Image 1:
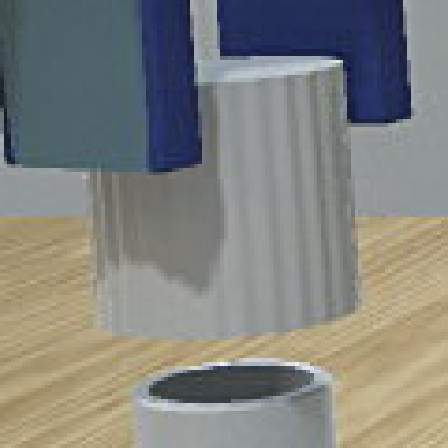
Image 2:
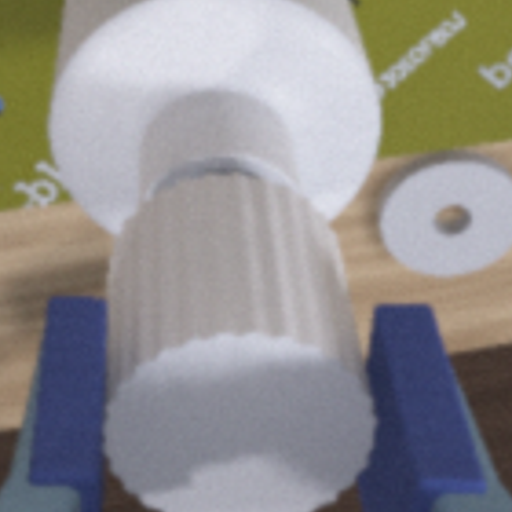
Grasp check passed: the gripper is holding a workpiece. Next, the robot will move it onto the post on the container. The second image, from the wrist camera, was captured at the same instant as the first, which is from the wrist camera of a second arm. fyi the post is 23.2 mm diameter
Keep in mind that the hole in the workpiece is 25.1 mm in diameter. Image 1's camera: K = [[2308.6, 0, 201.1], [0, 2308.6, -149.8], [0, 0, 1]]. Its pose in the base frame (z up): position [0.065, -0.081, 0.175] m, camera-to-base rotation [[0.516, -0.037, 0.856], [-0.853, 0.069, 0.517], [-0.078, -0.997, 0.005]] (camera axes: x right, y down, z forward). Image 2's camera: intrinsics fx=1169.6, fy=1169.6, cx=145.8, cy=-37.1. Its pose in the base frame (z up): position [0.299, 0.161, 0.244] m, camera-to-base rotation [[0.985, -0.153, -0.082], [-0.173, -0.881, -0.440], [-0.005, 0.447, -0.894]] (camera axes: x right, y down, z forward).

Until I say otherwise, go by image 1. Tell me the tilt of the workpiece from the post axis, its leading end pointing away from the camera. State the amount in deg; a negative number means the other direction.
0

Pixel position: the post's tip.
[231, 382]

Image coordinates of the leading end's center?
[228, 311]

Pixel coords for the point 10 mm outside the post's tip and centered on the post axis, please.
[224, 295]

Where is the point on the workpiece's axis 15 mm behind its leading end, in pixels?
[218, 181]

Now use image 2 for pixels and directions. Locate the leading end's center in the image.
[224, 266]

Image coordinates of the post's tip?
[221, 223]

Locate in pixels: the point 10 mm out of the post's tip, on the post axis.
[225, 272]

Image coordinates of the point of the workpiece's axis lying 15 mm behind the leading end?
[231, 351]

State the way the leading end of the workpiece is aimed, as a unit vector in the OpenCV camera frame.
[0.00, -0.45, 0.89]

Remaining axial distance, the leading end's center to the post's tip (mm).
8 mm

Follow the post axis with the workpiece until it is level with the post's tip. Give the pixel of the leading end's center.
[221, 226]

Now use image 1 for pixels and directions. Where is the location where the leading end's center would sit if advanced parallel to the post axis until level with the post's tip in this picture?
[234, 383]

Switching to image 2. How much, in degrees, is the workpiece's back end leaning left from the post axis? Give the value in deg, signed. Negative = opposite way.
0
